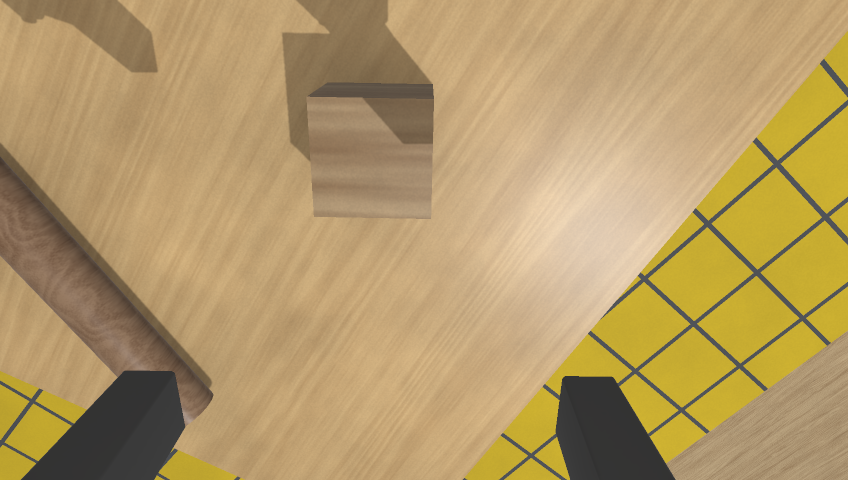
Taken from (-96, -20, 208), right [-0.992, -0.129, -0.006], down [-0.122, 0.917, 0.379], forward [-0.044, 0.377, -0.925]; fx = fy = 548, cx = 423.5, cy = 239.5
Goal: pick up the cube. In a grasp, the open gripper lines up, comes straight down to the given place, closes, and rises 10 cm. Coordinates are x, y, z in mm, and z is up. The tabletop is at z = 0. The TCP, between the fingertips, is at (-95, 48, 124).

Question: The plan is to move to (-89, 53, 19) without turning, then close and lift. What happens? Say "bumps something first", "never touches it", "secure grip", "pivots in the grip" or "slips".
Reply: never touches it

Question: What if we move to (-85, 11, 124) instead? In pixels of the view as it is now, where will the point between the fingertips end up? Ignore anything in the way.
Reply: (330, 215)

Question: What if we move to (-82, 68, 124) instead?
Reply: (297, 475)

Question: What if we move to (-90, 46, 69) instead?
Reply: (372, 265)

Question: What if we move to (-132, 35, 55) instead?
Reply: (520, 230)

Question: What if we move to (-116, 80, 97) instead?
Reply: (451, 442)

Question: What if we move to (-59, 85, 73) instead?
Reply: (256, 379)
